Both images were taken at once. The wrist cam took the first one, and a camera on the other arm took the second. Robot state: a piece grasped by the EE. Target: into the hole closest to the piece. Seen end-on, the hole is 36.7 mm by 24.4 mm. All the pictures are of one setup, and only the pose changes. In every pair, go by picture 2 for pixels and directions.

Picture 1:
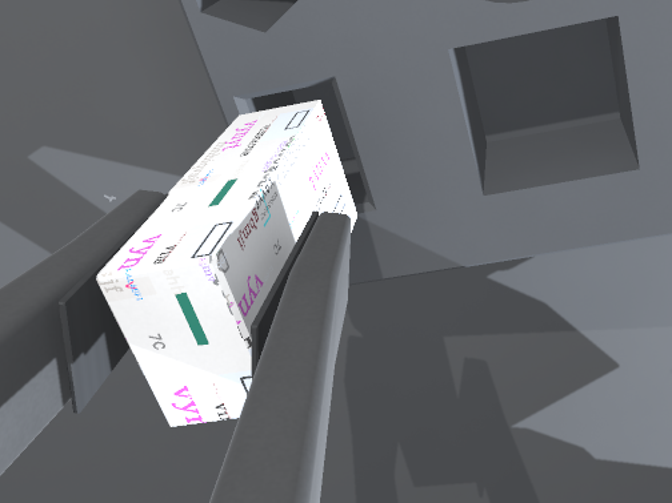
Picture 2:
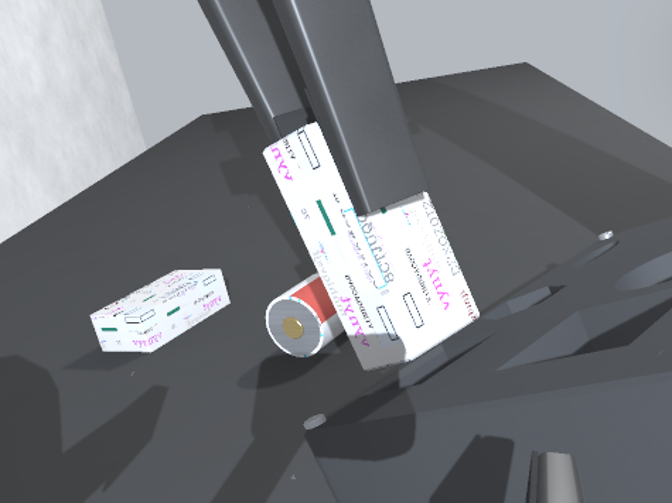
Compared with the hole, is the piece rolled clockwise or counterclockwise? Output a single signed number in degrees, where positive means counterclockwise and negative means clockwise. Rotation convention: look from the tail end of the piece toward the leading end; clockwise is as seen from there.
0
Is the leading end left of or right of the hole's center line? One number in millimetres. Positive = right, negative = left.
0
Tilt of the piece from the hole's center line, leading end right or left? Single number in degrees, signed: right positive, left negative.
0
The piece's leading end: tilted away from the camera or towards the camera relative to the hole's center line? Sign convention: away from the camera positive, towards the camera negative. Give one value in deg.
0
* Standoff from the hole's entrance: 6 mm

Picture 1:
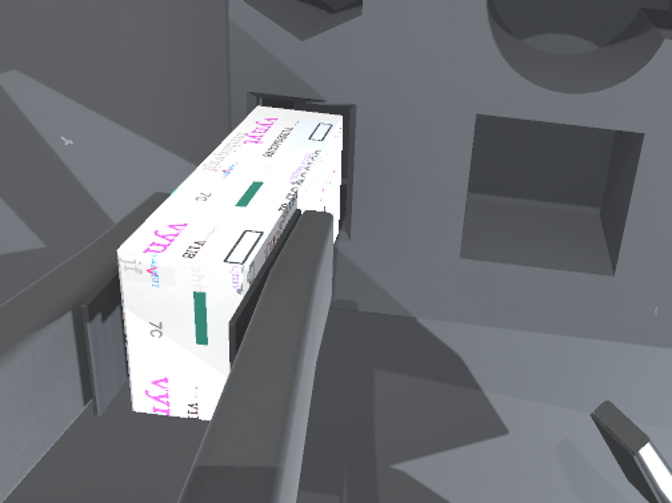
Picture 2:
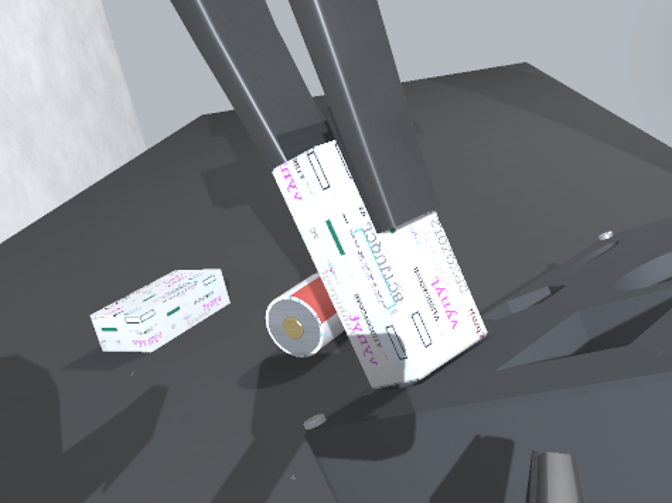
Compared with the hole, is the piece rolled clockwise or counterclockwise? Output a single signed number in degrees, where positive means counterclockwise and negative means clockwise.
0
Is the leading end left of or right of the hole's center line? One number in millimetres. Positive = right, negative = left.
0
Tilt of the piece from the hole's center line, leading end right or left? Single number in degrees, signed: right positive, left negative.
0
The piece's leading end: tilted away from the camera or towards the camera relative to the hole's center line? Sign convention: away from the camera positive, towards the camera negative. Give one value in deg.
0
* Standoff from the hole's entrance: 0 mm

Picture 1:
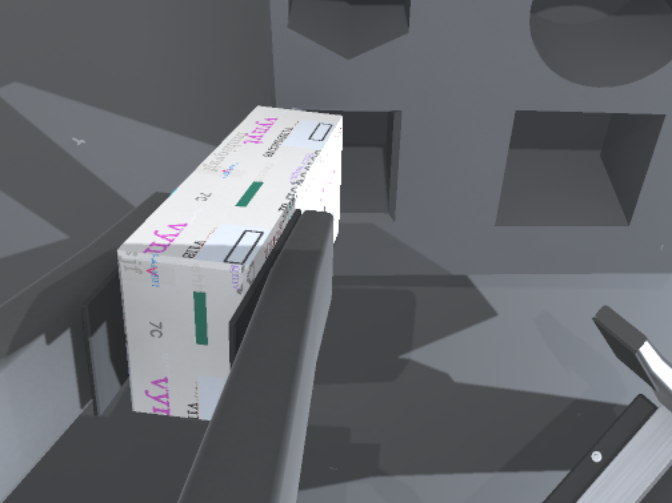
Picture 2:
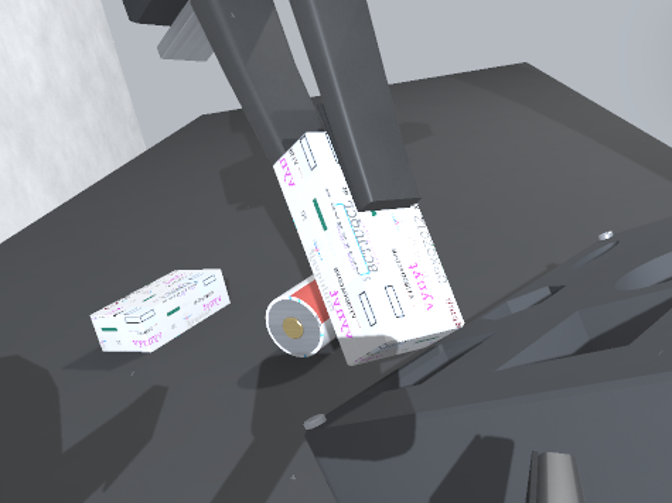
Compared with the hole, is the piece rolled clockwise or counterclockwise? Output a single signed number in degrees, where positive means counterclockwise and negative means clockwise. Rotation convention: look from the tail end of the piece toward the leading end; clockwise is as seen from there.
0
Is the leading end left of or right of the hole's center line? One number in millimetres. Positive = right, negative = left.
-5
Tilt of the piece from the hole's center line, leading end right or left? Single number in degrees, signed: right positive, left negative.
-3
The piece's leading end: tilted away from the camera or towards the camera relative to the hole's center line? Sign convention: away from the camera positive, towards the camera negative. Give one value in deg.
-17
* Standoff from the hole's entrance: 6 mm

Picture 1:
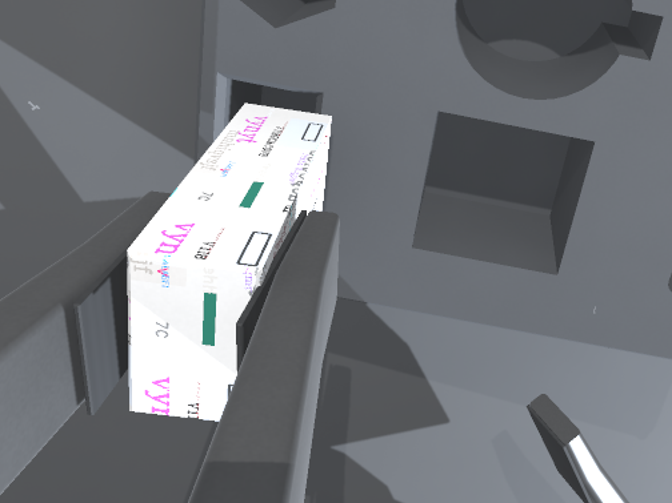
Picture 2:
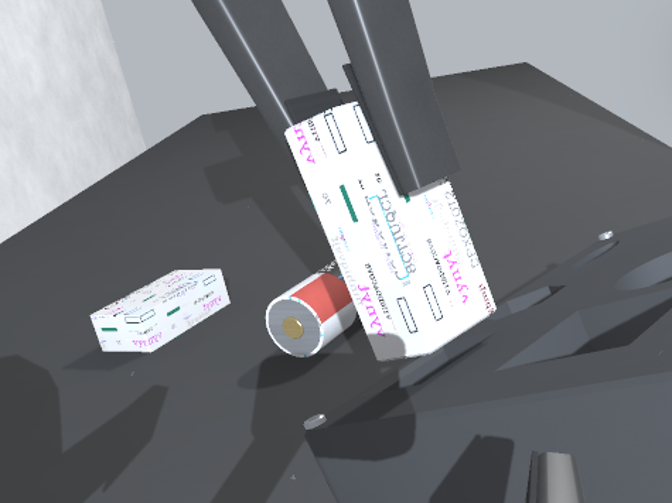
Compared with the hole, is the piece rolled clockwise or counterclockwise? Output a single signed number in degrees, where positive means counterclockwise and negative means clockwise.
1
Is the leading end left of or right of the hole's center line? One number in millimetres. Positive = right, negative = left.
5
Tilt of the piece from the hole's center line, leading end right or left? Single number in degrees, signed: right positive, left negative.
-2
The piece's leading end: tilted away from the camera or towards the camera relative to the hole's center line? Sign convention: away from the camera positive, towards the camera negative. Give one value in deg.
2
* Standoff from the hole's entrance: 8 mm
